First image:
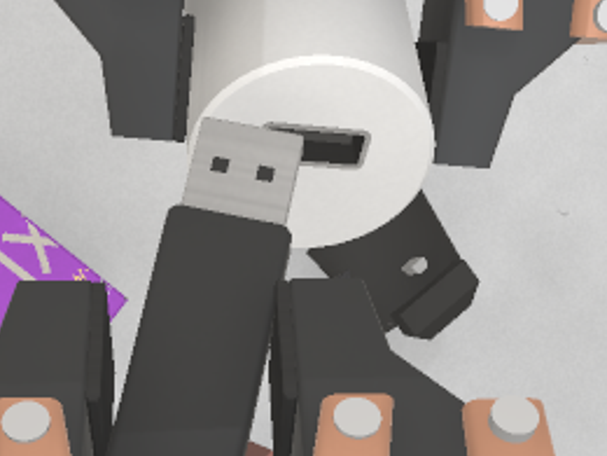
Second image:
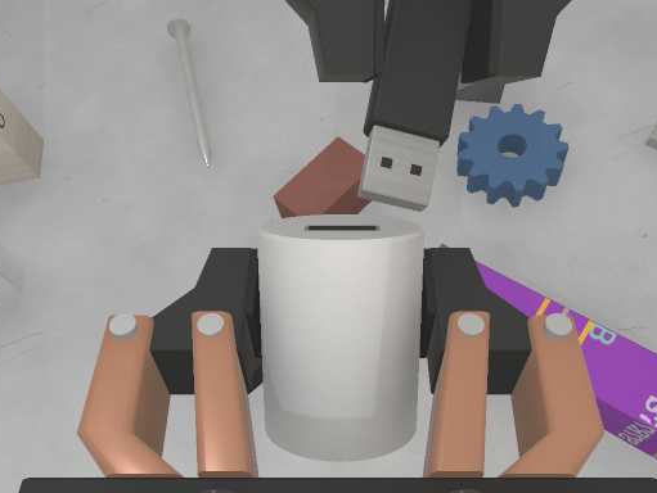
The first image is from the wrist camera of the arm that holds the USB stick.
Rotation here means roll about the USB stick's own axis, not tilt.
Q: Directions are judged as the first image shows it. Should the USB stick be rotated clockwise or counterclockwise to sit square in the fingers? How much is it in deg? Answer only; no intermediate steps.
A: Clockwise, 3 deg
